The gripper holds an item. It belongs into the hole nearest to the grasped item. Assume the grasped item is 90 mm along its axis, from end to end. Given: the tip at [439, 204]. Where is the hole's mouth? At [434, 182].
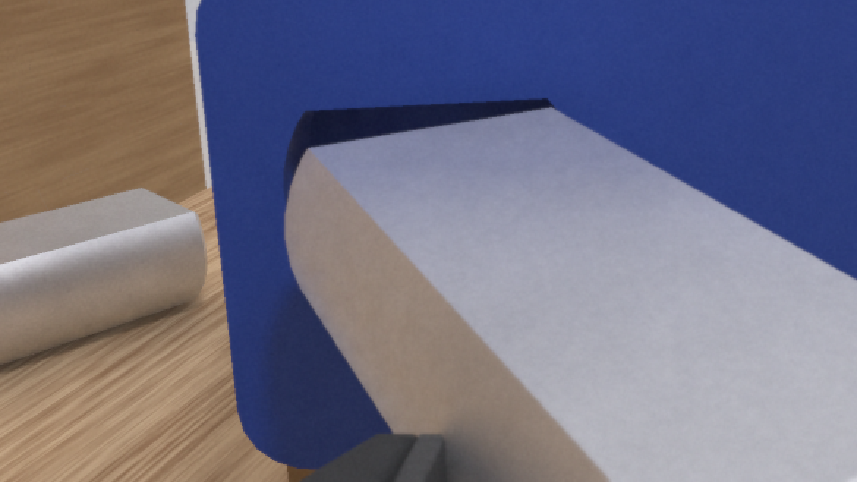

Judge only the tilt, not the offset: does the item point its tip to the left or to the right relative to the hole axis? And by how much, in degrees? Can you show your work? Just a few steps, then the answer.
Tip at [439, 204]
50 mm back along its center line: [614, 363]
If it were straight, that would be at [408, 392]
The difference has a component of 201.5 px to the right
At about 10.72 px/mm, that's 201.5 / 10.72 = 18.8 mm
Its rear end leans asin(18.8 / 50) = 22° that way, so its tip points to the left
Final answer: 22° left
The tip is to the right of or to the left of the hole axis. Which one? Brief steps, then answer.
Tip at [439, 204], hole at [434, 182]
Gap along the axis ≈ 8.8 mm
Pushed straight in, it lands at [442, 183]
Its miss has a component of 8.8 px to the right
Scale that way ≈ 7.27 px/mm
Offset = 8.8 / 7.27 = 1.2 mm
Final answer: right
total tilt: 22°
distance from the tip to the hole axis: 1.2 mm
